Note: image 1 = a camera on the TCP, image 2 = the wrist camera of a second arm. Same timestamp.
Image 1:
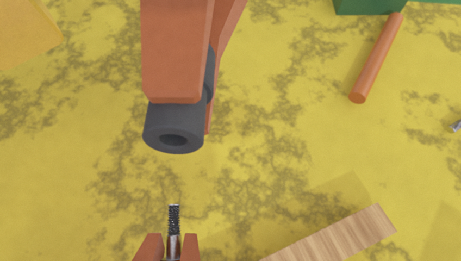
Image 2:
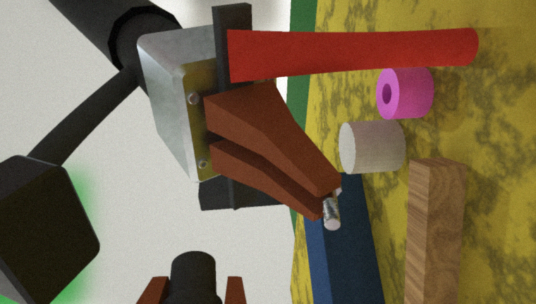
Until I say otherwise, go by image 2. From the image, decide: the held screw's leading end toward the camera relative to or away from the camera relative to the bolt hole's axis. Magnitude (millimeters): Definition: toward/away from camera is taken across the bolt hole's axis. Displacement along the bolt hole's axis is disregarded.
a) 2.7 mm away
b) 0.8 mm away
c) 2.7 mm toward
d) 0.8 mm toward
c
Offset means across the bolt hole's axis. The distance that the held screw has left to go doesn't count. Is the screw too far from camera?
No
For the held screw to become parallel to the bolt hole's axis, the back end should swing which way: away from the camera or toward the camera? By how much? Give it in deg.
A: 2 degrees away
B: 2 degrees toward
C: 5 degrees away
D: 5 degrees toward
D
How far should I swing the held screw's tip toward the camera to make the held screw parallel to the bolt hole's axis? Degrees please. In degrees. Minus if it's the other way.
-5
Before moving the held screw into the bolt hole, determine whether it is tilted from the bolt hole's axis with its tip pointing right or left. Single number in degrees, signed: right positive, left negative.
-14
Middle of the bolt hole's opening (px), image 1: (173,142)
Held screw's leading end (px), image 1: (173,204)
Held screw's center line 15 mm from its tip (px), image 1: (173,251)
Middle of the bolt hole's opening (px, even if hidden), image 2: (193,263)
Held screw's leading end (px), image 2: (332,224)
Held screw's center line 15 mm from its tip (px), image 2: (329,193)
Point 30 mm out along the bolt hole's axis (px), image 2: (196,195)
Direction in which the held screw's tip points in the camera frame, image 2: [-0.10, 0.52, -0.85]
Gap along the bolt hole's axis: 1.7 mm
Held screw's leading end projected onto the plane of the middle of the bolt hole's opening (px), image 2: (334,229)
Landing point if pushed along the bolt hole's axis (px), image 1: (174,199)
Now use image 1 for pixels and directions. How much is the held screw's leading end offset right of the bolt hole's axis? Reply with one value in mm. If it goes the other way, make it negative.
2.1
